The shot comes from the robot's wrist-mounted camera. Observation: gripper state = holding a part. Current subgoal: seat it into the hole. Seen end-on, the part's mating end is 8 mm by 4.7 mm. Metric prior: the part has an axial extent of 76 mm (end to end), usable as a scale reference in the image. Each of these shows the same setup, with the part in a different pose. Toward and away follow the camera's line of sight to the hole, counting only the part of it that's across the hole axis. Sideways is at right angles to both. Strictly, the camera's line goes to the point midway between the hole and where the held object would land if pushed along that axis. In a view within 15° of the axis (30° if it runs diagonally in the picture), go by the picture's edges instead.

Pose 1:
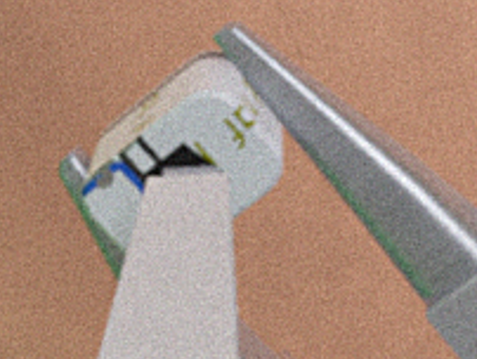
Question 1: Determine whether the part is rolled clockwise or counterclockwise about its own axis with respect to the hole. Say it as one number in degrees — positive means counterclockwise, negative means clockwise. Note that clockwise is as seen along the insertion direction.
-36
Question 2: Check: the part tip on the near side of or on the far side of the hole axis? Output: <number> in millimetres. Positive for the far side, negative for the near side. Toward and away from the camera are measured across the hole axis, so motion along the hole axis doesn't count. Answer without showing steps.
-2.0
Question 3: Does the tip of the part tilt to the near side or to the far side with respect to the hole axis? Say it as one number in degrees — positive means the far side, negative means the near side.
+1

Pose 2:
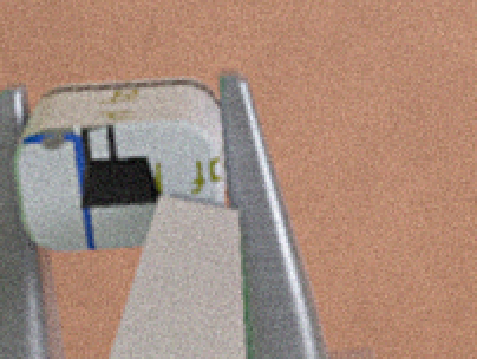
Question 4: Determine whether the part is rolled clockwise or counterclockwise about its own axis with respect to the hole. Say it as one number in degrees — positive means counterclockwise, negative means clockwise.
-16
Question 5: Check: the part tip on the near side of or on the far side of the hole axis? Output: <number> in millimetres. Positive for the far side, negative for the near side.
+2.5
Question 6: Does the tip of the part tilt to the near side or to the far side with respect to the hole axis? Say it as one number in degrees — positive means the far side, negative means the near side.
+3

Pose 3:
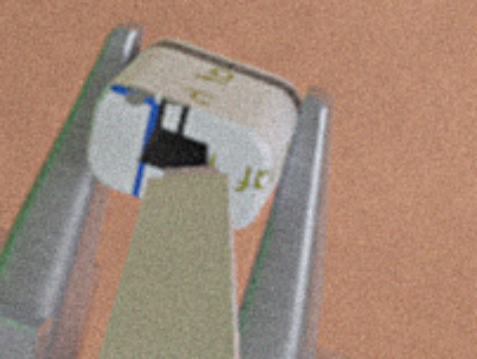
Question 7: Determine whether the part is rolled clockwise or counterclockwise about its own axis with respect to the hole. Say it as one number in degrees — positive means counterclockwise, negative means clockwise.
+19
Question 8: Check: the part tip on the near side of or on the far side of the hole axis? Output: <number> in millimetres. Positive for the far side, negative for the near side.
-6.0
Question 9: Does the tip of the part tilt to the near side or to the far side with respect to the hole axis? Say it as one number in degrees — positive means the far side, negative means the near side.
+14

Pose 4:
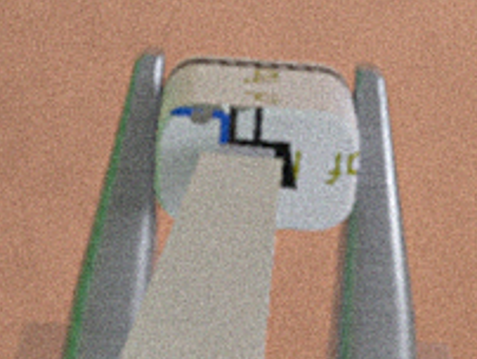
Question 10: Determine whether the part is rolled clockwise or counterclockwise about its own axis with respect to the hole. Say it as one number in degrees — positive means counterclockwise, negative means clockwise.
0
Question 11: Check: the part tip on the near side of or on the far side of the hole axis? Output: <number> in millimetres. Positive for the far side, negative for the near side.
-0.7
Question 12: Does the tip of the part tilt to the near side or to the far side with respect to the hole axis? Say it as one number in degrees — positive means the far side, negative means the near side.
0

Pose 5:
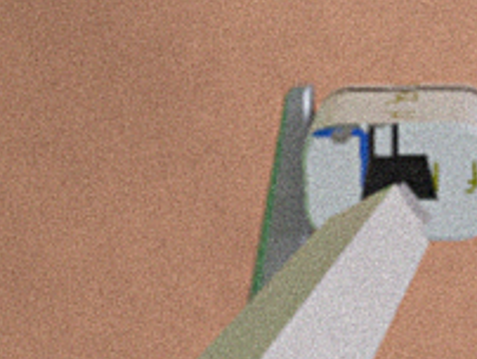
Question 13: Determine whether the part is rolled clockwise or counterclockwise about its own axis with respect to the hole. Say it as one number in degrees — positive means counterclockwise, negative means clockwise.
+29
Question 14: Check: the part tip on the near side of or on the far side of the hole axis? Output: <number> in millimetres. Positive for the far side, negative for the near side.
+0.1

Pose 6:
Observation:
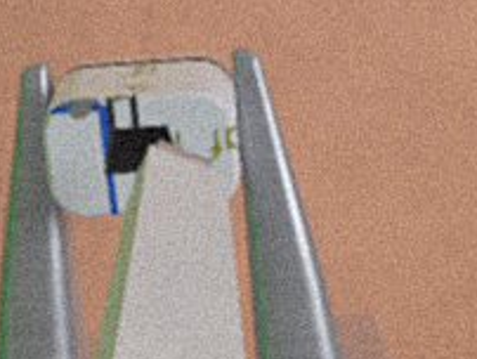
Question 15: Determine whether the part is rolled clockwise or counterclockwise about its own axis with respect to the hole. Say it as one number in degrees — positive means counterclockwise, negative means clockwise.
-26
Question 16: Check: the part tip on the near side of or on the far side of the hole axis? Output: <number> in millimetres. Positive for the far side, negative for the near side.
-2.6
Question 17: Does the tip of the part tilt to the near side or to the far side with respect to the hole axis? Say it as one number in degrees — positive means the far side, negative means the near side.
-3

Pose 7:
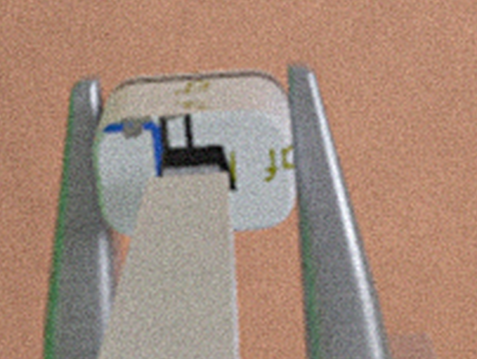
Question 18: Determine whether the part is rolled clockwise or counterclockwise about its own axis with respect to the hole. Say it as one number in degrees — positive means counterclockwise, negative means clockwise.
0
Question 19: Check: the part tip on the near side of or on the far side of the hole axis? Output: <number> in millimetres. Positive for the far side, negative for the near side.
0.0
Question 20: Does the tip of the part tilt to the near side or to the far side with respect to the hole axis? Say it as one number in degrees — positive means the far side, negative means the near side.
0

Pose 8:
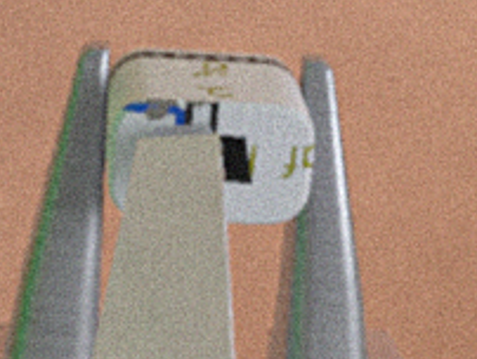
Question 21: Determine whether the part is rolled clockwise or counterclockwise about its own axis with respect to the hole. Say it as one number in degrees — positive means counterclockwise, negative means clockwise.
+9
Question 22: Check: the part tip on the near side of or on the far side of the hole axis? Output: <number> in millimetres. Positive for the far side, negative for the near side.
-2.6
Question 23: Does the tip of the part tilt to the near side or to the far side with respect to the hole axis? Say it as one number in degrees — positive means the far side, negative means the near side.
0
